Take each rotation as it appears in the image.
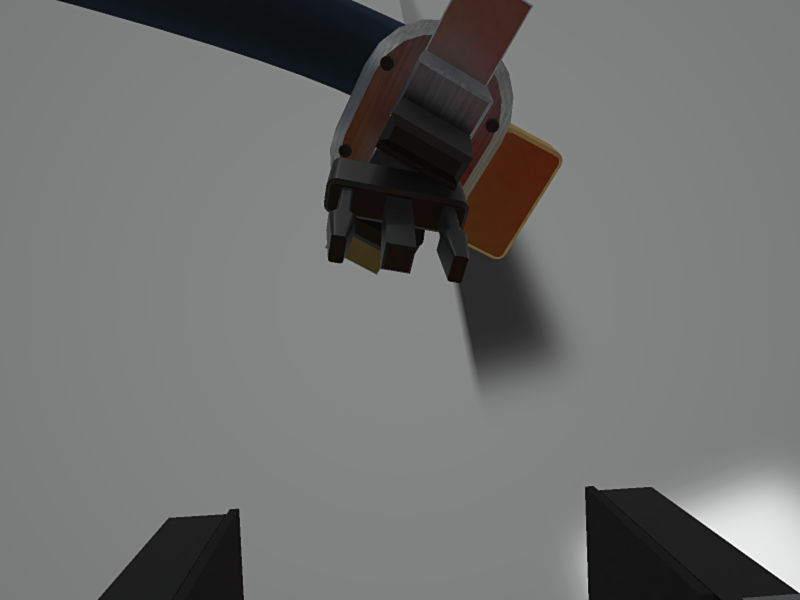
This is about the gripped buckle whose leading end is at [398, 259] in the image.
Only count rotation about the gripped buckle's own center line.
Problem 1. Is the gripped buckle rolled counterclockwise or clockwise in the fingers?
Counterclockwise

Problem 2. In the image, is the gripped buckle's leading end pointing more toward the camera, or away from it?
Toward
